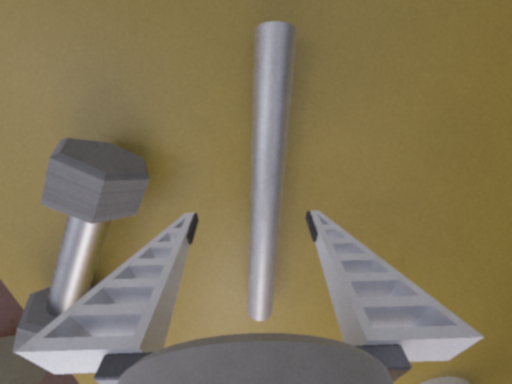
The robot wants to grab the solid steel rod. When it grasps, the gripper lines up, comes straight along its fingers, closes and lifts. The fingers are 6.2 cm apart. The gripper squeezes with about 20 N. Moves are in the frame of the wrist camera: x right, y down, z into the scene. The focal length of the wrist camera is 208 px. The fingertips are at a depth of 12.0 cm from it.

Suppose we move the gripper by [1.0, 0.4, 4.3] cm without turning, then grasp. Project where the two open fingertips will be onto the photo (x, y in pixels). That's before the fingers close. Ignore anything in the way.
[226, 215] and [304, 213]

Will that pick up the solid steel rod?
Yes.

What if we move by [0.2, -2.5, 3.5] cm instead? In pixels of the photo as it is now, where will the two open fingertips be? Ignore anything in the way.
[214, 177] and [297, 176]

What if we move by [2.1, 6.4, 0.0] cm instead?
[235, 328] and [342, 325]
